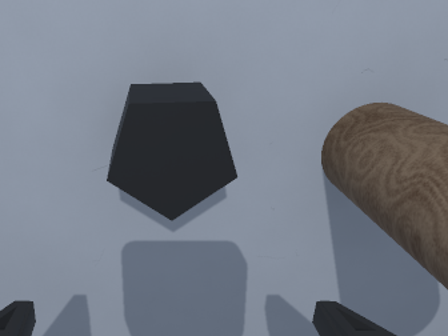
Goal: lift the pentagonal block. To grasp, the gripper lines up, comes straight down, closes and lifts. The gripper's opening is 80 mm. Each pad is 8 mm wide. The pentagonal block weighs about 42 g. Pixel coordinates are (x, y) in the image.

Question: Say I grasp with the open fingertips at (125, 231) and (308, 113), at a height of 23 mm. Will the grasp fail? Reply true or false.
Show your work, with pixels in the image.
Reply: Way in: clear.
The fingers overlap it by 12 mm from their tips.
Width at the pads: 29 mm
Once gripped, the pads press on it about 20° from head-on.
Weight: about 42 g
Center of mass: (168, 142), 18 mm horizontally from the middle of where it's gripped
The pads can hold that.
Answer: false
